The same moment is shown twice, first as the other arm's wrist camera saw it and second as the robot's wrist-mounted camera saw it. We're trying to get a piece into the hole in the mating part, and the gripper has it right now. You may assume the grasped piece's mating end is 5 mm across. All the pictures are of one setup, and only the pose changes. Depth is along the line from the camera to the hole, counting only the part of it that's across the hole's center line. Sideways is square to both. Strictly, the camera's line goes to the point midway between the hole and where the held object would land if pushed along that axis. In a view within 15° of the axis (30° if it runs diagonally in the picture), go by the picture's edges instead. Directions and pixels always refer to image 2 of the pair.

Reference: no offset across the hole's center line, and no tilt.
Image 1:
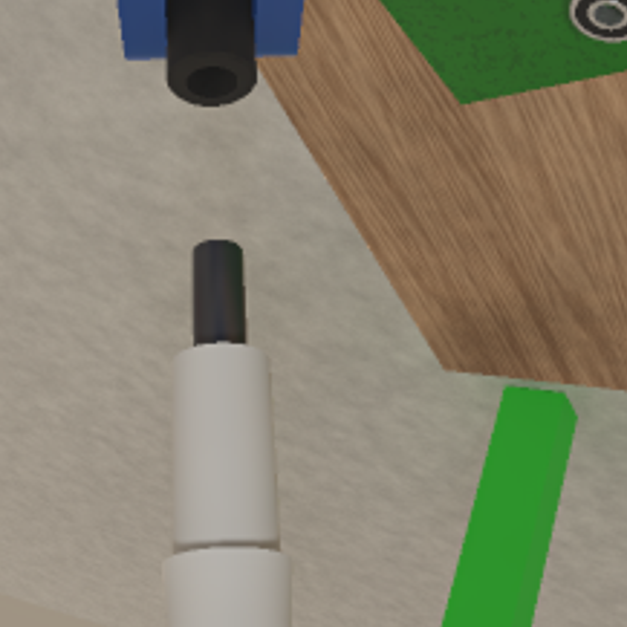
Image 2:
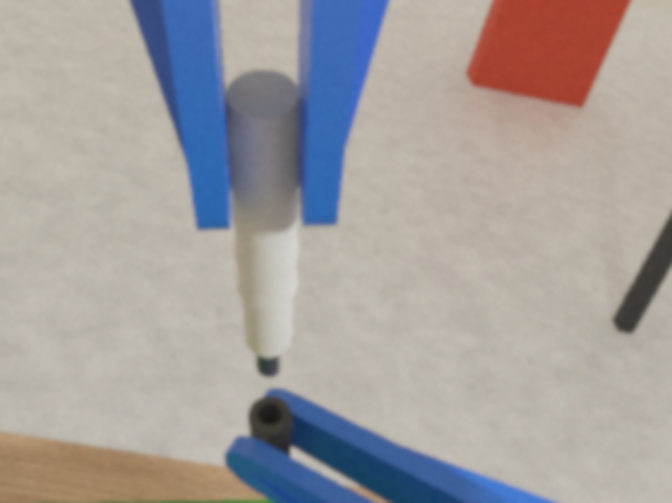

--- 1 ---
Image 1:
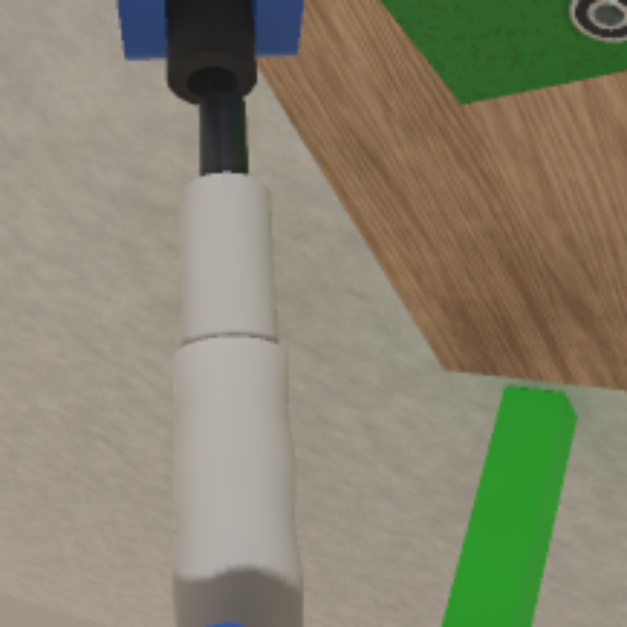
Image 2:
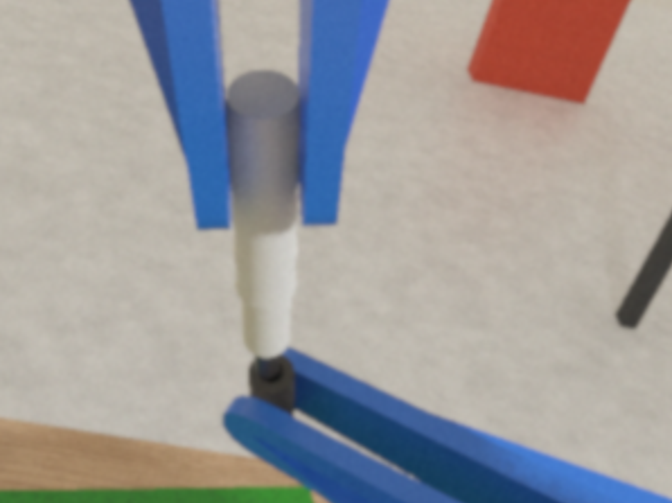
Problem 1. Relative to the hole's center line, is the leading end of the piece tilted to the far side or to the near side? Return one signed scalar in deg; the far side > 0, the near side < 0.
0
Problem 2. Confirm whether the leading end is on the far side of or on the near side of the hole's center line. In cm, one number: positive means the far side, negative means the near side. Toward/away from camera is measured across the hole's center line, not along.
-0.1
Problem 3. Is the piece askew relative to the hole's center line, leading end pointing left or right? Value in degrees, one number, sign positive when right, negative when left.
0
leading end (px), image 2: (266, 367)
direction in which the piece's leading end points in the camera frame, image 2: [0.02, 0.59, 0.80]

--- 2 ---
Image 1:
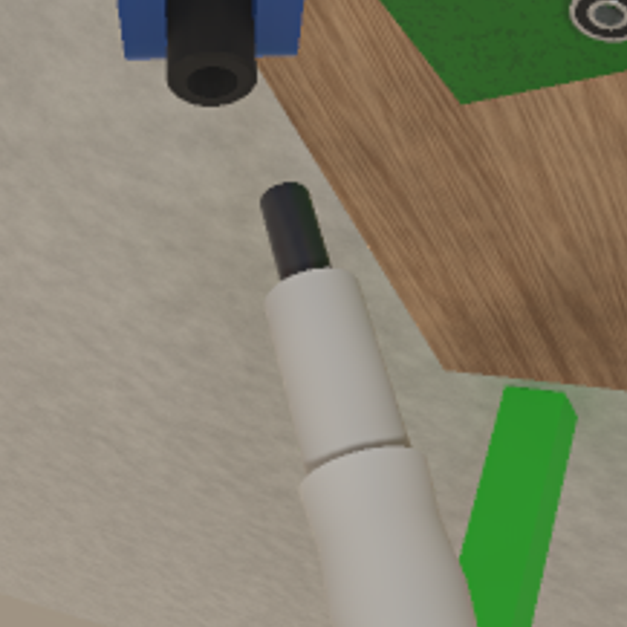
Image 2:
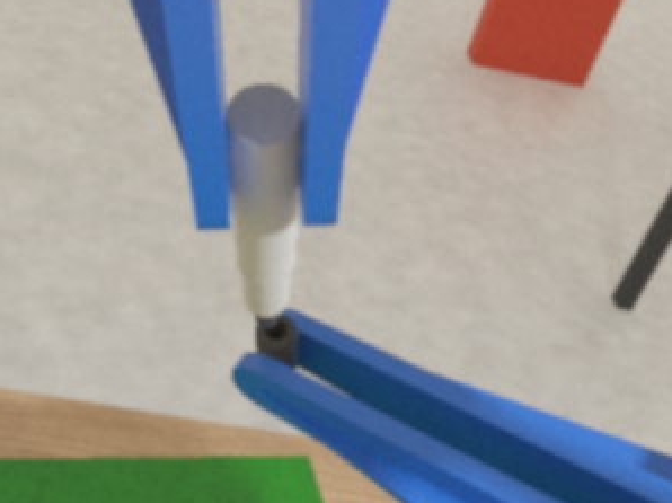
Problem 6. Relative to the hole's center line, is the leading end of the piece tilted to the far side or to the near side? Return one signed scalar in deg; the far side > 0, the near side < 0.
11
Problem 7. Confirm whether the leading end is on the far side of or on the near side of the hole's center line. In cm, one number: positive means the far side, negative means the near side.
-0.6
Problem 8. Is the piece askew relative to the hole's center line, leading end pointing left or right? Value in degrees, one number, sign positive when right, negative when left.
0
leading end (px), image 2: (266, 317)
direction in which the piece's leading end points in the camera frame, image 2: [0.02, 0.41, 0.91]

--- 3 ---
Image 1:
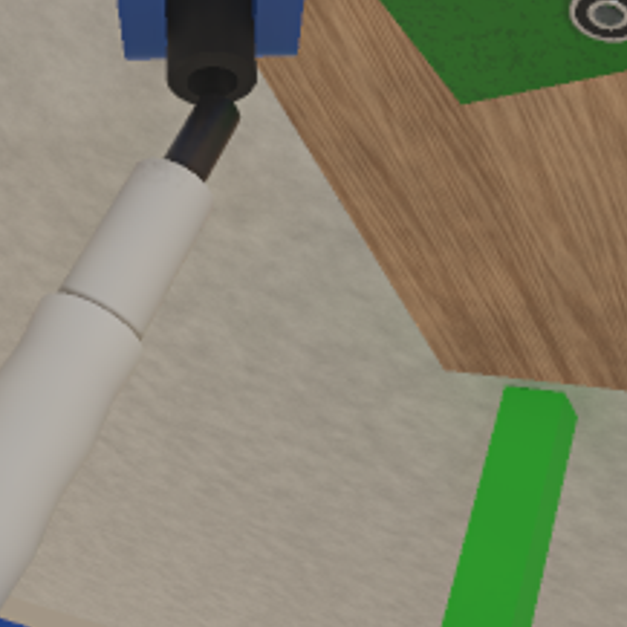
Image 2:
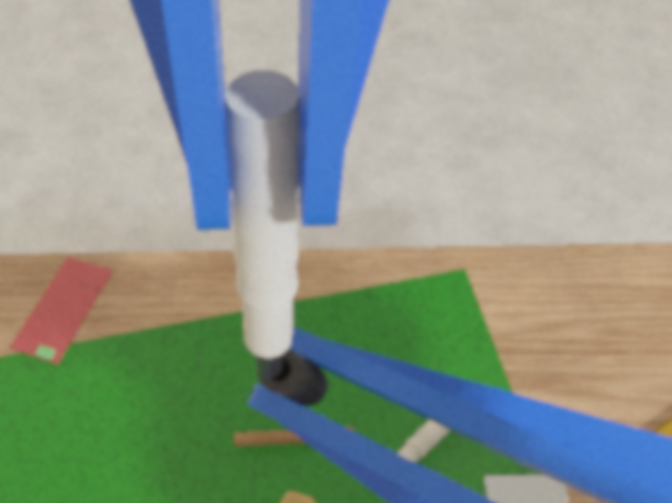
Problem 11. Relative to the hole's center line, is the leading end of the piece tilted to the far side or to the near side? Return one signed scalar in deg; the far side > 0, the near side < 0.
4
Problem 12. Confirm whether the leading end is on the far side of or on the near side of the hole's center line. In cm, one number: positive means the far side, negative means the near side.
0.1
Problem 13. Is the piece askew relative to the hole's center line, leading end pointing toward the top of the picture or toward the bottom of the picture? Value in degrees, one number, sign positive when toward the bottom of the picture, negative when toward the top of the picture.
26
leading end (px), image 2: (268, 367)
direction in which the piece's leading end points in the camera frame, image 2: [0.03, 0.59, 0.80]
